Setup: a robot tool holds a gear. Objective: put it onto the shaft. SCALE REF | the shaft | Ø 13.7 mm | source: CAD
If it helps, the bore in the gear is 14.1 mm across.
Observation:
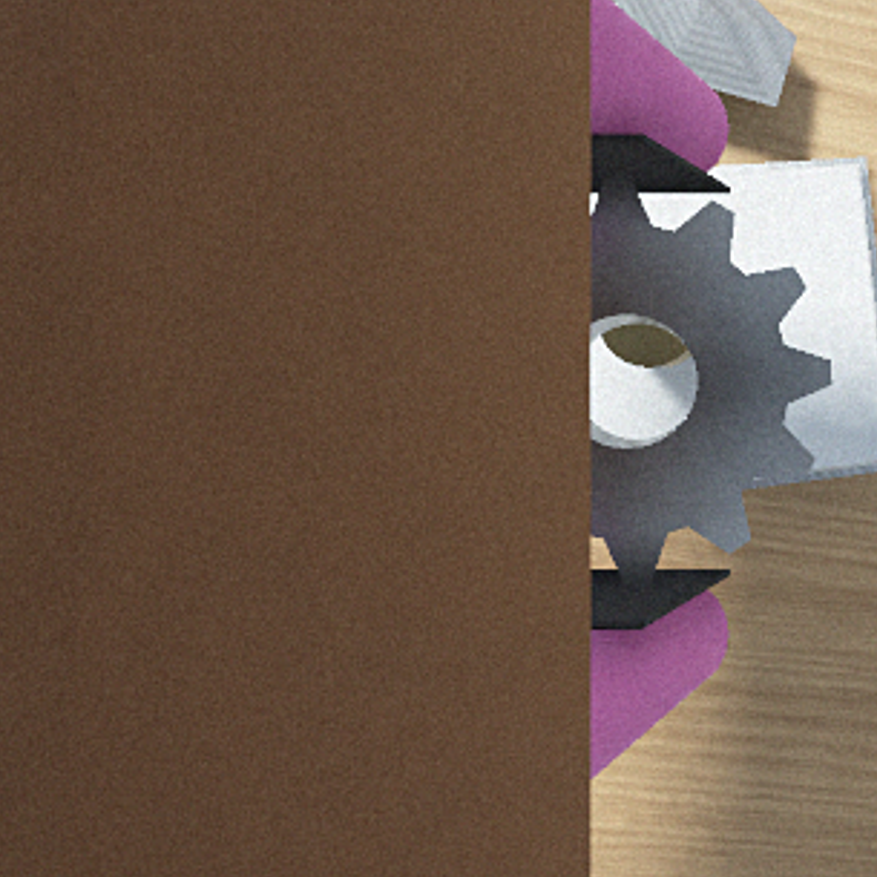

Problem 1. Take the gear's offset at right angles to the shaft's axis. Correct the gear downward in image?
No

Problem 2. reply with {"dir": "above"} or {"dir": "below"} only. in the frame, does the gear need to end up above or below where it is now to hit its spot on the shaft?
{"dir": "above"}
